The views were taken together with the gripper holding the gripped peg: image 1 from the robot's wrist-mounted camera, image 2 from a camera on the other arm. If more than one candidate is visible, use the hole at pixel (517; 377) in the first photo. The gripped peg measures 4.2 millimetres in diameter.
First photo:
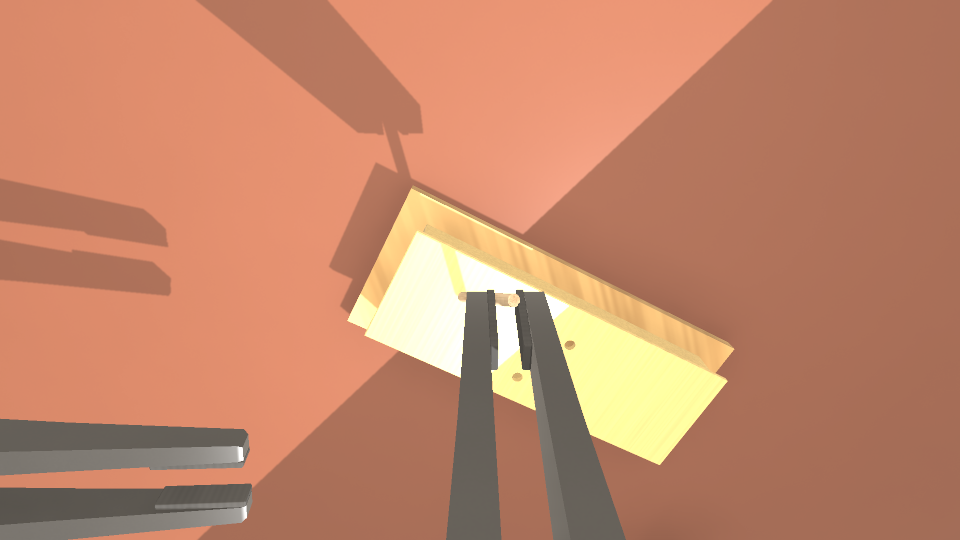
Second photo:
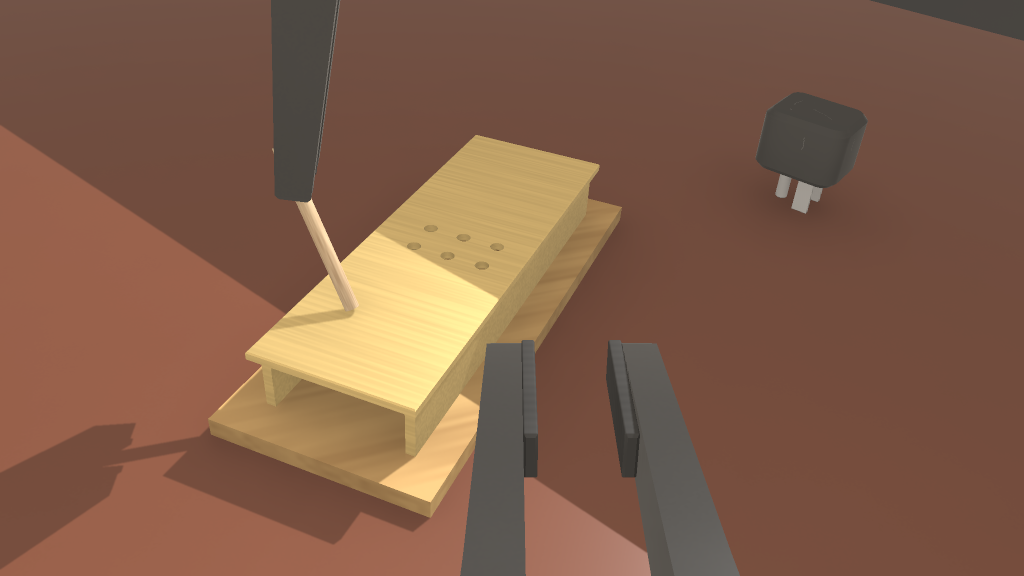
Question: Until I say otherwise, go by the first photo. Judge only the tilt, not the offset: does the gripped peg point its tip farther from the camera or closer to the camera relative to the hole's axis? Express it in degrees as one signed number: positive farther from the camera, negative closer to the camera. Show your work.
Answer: Tip at (462, 297)
30 mm back along its center line: (490, 298)
If it were straight, that would be at (461, 333)
The difference has a component of 27.0 px closer to the camera
At about 2.59 px/mm, that's 27.0 / 2.59 = 10.4 mm
Its back end leans asin(10.4 / 30) = 20° that way, so its tip points farther from the camera
=> 20

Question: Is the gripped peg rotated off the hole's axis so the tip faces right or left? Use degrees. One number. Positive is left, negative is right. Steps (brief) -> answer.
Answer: Tip at (462, 297)
30 mm back along its center line: (490, 298)
If it were straight, that would be at (461, 333)
The difference has a component of 31.7 px right
At about 2.89 px/mm, that's 31.7 / 2.89 = 11.0 mm
Its back end leans asin(11.0 / 30) = 22° that way, so its tip points left
=> 22

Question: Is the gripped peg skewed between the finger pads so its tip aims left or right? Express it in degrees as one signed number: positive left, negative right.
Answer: 20

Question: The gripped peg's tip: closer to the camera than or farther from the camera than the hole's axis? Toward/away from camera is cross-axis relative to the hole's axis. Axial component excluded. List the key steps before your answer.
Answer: The first photo: tip at (462, 297), hole at (517, 377)
The second photo: tip at (352, 308), hole at (481, 265)
Let g be the gap along the axis, d the offset away from the first photo's camera, and s the offset to the right in the first photo
s ≈ -20.0 mm
In the first photo it looks -33.8 mm out along the axis: 0.55 g + 0.83 d + 0.07 s = -33.8
In the second photo it looks -13.7 mm out along the axis: 0.82 g + 0.09 d + 0.56 s = -13.7
Solving: g = 1.3 mm, d = -39.9 mm
=> Closer

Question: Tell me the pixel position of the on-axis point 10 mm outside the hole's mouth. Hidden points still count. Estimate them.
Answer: (519, 390)

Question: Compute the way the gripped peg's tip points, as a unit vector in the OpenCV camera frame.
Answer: [-0.34, 0.04, 0.94]

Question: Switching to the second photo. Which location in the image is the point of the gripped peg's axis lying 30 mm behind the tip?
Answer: (308, 211)

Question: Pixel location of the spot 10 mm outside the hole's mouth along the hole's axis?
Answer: (483, 238)

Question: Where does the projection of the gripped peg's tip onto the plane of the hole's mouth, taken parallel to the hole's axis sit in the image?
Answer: (352, 311)

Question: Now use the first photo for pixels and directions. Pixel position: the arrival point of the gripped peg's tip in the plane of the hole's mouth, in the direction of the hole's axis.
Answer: (462, 295)

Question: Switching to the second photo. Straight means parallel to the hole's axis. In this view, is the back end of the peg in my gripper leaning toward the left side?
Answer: Yes

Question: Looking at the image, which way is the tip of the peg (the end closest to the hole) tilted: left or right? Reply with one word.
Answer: right
